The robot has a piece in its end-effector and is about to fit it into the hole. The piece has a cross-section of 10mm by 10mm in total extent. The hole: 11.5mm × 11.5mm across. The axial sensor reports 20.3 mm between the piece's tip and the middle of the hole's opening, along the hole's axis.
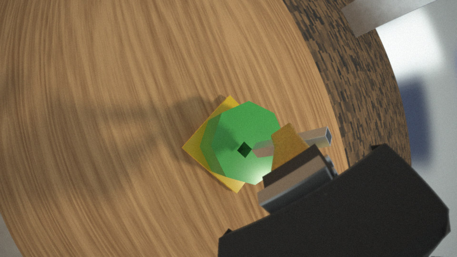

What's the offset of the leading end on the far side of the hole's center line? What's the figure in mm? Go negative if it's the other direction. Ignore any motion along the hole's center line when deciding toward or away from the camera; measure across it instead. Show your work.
Leading end at (257, 150), hole at (244, 149)
Gap along the axis ≈ 20.3 mm
Pushed straight in, it lands at (246, 150)
Its miss has a component of 1.7 px away from the camera
Scale that way ≈ 0.92 px/mm
Offset = 1.7 / 0.92 = 1.8 mm
Answer: 1.8
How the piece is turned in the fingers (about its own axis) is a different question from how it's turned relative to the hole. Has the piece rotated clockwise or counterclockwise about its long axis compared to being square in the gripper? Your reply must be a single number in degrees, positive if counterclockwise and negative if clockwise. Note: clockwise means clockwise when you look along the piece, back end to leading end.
-3
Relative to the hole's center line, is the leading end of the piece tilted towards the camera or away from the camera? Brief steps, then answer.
If it were straight, the piece would be seen about 31° from end-on
It's seen about 48° from end-on
Its back end leans 48 - 31 = 17° away from the camera, so its leading end points towards the camera
Answer: Towards
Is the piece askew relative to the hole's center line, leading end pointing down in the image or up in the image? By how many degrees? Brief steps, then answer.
Leading end at (257, 150)
50 mm back along its center line: (308, 140)
If it were straight, that would be at (296, 149)
The difference has a component of 9.3 px up in the image
At about 1.49 px/mm, that's 9.3 / 1.49 = 6.2 mm
Its back end leans asin(6.2 / 50) = 7° that way, so its leading end points down in the image
Answer: Down, 7°
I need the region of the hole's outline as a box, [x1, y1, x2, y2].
[237, 141, 252, 158]
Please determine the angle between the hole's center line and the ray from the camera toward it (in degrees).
27°
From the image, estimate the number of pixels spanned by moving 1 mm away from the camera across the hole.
0.9
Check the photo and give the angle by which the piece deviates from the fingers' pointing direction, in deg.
55°
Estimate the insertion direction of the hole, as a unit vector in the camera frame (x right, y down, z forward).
[-0.37, 0.09, 0.92]
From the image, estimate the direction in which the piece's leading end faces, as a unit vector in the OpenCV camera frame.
[-0.63, 0.20, 0.75]
